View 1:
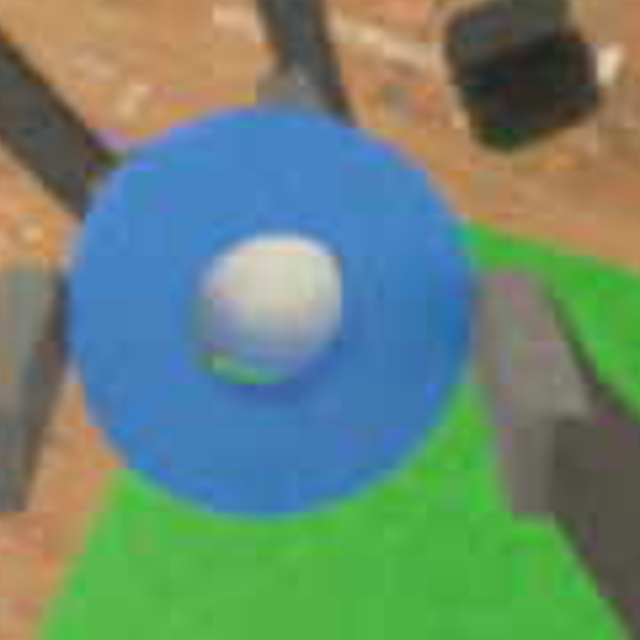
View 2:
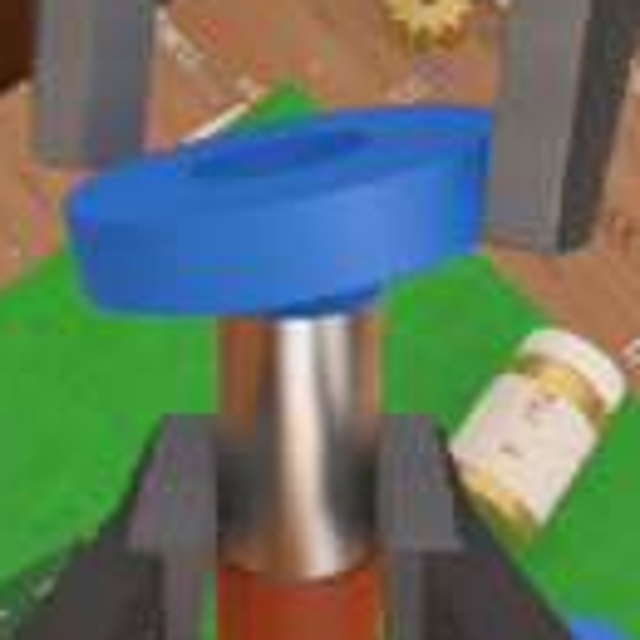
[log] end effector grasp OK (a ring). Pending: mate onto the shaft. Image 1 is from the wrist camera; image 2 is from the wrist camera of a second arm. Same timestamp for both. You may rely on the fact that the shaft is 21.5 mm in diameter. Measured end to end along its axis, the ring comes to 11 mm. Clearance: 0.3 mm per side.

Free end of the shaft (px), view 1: (269, 299)
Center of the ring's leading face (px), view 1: (261, 301)
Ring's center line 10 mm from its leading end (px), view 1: (276, 320)
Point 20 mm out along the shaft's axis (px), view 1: (267, 340)
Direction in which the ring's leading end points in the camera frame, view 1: [-0.17, -0.18, 0.97]
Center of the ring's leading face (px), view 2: (296, 239)
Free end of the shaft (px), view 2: (295, 285)
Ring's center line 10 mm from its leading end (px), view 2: (280, 159)
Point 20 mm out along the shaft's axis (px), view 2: (295, 130)
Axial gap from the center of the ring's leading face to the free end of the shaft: 7 mm
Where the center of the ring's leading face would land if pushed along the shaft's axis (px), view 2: (296, 291)
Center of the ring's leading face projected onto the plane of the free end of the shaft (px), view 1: (262, 288)
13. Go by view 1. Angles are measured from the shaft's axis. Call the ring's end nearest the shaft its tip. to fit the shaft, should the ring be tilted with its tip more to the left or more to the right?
right
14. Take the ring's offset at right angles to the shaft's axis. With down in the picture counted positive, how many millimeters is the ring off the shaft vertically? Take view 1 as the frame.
-2 mm
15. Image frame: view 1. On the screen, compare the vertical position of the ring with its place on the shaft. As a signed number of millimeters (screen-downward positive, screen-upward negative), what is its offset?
-2 mm
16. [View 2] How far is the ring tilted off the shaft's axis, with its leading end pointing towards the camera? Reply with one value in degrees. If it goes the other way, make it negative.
+5
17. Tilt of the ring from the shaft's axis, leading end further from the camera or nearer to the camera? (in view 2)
Nearer
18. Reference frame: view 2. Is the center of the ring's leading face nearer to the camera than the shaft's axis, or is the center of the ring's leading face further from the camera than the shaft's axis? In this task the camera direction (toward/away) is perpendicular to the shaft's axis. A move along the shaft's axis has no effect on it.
Nearer
